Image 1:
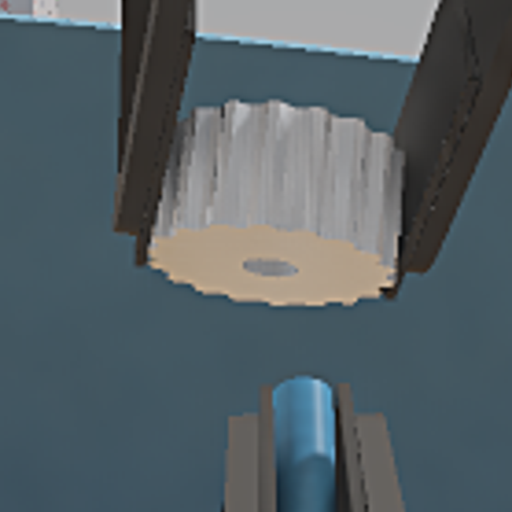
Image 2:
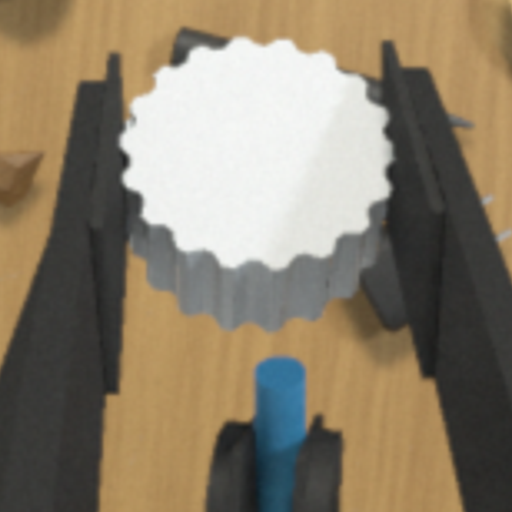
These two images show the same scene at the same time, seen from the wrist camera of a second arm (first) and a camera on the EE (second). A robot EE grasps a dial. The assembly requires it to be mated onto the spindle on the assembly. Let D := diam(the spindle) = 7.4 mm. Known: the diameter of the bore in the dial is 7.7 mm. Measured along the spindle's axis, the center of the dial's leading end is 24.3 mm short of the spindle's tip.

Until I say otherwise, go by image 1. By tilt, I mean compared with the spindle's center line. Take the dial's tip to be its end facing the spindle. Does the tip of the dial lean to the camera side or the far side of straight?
It leans to the far side, by 24.9°.
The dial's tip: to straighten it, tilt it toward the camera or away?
Toward, by 24.9°.
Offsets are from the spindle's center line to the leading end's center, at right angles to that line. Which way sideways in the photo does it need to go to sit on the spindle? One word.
right
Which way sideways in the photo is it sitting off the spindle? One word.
left
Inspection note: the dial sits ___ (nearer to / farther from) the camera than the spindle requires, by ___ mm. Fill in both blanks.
Farther from, 2.6 mm
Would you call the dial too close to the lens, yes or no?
No
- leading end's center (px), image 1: x=270, y=268
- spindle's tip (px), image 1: x=301, y=396
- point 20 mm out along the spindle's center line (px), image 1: x=297, y=277
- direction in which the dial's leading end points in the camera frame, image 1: [-0.10, 0.96, -0.27]
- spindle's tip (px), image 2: x=279, y=372
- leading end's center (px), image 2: x=254, y=217
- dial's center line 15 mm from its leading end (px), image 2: x=257, y=156
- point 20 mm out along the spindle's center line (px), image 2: x=278, y=257
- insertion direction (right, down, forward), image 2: [0.03, 0.92, 0.40]
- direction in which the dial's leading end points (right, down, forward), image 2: [0.00, 0.65, 0.76]
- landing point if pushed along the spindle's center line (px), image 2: x=257, y=358
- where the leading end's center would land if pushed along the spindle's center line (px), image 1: x=273, y=409
